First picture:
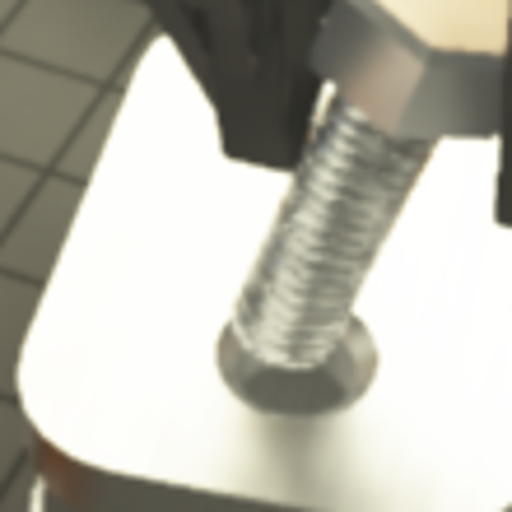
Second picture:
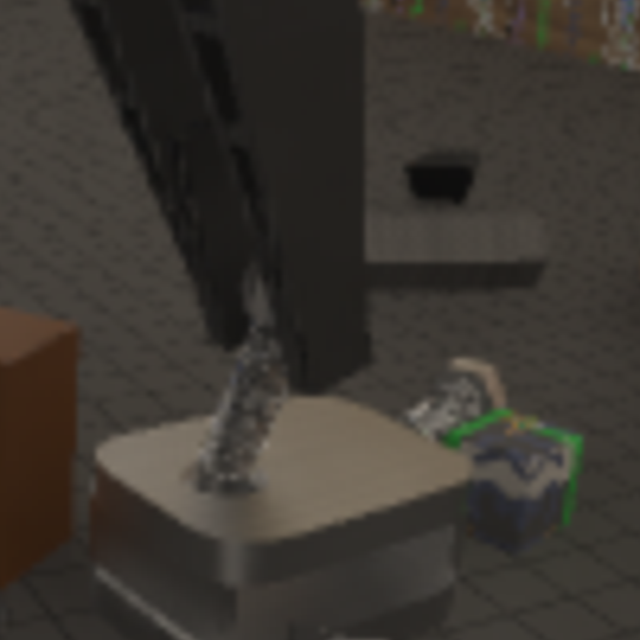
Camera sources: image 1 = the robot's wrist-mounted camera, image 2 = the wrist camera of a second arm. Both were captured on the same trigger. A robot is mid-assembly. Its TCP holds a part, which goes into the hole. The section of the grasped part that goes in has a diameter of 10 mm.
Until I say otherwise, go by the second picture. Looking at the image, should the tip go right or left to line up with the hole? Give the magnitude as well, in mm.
right, 0.2 mm
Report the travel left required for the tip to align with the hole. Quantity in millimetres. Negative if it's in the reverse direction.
-0.2
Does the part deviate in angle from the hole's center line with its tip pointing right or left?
left
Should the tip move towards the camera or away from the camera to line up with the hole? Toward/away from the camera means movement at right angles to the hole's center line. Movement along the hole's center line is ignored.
towards
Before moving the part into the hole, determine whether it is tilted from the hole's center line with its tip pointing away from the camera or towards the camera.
away
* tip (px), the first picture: (280, 328)
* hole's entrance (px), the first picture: (297, 354)
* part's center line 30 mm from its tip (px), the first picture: (409, 68)
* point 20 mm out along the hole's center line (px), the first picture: (310, 194)
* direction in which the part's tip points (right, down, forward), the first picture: [-0.38, 0.67, 0.63]
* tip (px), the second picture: (225, 463)
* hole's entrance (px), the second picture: (225, 477)
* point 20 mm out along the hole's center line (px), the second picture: (233, 364)
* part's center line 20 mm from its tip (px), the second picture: (267, 363)
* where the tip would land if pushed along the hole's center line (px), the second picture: (224, 471)
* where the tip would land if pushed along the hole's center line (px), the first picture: (280, 339)
